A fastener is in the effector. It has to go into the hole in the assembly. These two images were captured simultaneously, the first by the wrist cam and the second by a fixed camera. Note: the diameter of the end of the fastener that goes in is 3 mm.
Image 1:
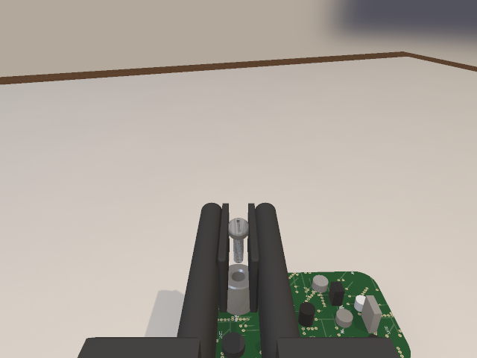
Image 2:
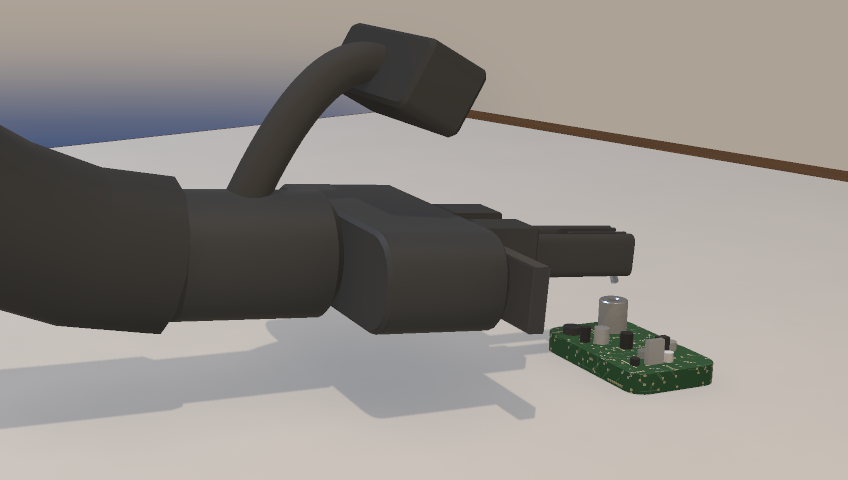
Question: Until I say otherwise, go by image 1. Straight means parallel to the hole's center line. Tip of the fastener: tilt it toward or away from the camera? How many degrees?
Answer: Toward, 18°

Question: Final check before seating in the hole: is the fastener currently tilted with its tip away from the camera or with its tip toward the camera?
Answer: It is tilted with its tip 18° away from the camera.
